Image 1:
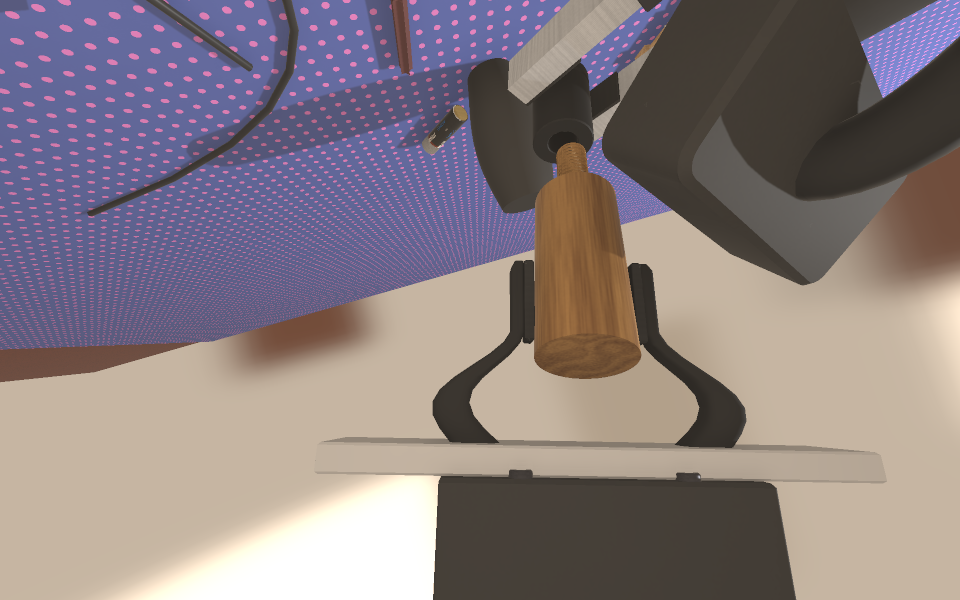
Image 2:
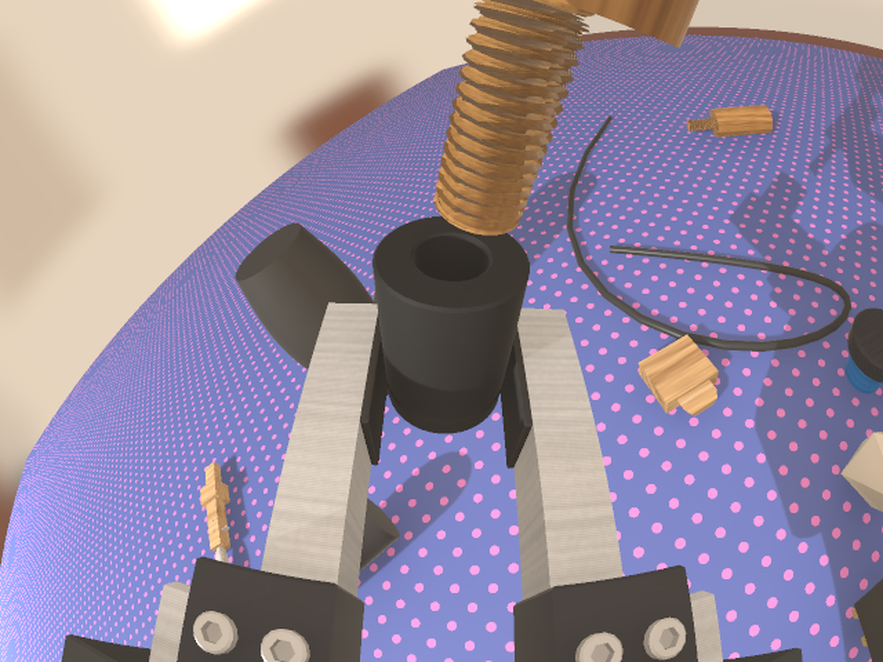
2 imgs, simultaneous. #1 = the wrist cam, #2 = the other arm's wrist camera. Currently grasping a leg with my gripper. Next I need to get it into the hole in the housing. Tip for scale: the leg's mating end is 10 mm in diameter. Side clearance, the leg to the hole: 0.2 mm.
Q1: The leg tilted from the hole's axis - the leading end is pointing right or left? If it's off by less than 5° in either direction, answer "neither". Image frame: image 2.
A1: Left
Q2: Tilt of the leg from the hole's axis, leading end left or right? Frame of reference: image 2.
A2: Left
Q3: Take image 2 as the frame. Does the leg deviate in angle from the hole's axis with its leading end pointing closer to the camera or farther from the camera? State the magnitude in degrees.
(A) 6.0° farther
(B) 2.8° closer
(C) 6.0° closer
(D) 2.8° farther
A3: A
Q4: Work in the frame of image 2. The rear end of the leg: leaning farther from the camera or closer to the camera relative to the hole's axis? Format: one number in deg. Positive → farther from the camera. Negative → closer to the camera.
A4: -6.0
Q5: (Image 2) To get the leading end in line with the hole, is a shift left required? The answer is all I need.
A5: Yes
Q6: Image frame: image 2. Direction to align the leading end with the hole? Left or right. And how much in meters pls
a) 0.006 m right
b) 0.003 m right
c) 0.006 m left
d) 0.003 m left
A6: d
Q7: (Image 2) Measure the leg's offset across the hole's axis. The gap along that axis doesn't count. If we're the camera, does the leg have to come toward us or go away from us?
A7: away from us
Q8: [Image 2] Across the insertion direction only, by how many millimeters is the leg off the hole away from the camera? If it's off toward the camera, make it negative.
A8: -5 mm
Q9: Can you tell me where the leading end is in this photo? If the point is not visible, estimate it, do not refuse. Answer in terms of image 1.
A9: [571, 154]
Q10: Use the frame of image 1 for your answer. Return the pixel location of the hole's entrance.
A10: [562, 143]
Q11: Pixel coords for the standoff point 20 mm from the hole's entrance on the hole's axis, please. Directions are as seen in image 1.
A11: [565, 188]
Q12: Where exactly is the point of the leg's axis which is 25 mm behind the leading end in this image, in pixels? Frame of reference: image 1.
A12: [574, 206]
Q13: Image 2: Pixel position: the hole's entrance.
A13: [451, 254]
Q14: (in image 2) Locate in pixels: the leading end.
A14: [477, 208]
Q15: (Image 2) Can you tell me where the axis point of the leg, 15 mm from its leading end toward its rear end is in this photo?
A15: [513, 81]
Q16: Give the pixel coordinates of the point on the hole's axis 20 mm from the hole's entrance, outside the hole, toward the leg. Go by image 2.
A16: [458, 109]
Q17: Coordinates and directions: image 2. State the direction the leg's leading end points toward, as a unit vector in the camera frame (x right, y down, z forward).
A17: [-0.14, 0.58, 0.80]
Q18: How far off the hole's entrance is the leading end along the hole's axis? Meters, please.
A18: 0.010 m
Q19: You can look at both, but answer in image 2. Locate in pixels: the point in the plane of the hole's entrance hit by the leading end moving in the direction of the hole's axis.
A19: [470, 278]
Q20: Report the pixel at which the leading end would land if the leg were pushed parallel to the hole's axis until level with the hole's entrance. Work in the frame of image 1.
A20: [569, 132]
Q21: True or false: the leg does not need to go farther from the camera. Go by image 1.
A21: False
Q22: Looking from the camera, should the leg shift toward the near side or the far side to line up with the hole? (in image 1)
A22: Far side
